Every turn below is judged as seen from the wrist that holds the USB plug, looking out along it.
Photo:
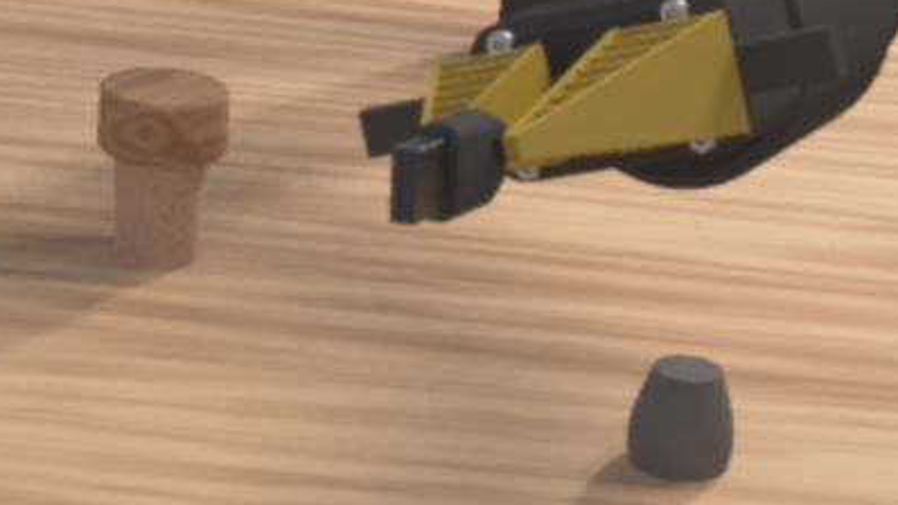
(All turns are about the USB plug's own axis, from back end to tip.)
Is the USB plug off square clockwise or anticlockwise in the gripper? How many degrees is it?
16 degrees anticlockwise
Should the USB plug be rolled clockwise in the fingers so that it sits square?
Yes
